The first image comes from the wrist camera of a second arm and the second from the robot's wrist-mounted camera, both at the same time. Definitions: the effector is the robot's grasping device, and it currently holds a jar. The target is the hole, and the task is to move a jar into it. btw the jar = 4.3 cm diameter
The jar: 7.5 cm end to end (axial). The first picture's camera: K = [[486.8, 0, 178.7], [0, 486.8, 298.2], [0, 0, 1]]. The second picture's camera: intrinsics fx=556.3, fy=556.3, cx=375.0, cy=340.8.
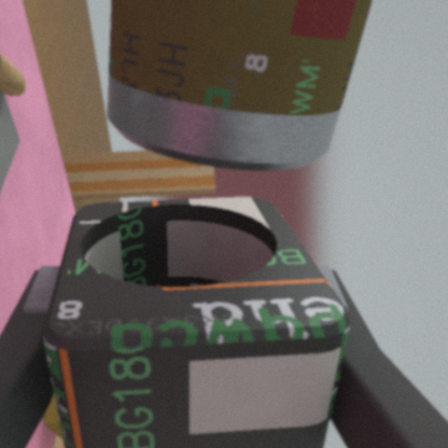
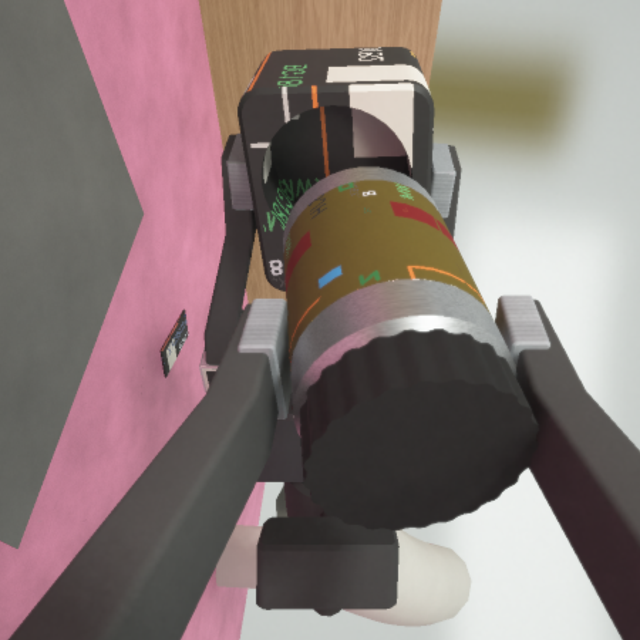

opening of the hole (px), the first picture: x=179, y=238
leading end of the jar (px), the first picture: x=216, y=136
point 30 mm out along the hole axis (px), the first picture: x=177, y=101
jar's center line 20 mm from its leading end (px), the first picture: x=235, y=20
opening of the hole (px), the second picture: x=337, y=183
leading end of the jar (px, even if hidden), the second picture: x=362, y=239
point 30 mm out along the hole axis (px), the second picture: x=334, y=231
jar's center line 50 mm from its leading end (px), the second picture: x=396, y=364
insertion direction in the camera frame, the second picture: [-0.03, -0.63, 0.78]
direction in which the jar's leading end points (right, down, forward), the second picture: [-0.15, -0.65, 0.75]
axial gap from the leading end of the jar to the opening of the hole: 24.3 mm
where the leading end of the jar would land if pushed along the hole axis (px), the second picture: x=362, y=201
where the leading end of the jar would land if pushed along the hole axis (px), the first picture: x=213, y=248
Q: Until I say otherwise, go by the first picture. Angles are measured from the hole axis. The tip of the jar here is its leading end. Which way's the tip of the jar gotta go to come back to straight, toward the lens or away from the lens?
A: Toward
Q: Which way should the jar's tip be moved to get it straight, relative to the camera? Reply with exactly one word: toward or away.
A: toward
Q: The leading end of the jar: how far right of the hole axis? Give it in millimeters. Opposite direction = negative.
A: +7.8
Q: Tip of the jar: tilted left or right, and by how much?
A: Left by 7°
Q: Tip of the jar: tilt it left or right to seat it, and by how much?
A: Right by 7°
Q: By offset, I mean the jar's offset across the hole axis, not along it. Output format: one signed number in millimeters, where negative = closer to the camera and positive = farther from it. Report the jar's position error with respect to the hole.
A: -4.9
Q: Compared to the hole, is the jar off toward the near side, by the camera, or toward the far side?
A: Toward the near side, 4.9 mm.
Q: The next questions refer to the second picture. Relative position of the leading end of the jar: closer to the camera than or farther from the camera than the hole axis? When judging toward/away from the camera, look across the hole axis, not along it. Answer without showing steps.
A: farther
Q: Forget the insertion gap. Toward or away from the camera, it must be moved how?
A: Toward the camera
